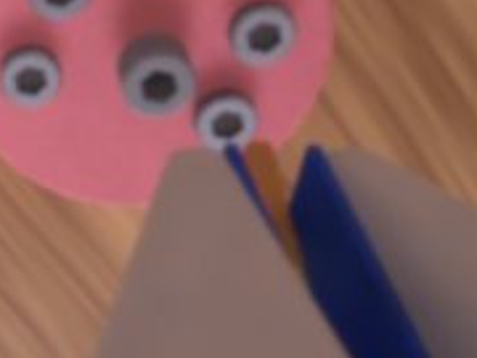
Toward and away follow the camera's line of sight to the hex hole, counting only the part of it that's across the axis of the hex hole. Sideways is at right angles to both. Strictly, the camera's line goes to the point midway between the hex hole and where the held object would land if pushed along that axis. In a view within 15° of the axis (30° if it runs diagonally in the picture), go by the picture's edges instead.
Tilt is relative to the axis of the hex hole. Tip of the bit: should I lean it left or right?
Left.

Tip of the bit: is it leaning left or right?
Right.

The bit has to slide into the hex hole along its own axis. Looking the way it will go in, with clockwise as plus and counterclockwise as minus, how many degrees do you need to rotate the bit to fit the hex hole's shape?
+10°

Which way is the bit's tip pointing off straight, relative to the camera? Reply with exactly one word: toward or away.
away

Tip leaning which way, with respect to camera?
Away from the camera.

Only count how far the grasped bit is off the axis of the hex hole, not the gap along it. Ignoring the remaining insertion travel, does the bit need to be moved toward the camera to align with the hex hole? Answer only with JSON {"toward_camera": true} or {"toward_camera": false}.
{"toward_camera": true}

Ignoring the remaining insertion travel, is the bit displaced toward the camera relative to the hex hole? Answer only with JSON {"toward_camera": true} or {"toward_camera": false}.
{"toward_camera": false}

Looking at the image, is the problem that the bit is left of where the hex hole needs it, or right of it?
It's right of it.

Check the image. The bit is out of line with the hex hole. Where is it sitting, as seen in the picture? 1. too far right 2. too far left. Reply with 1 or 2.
1
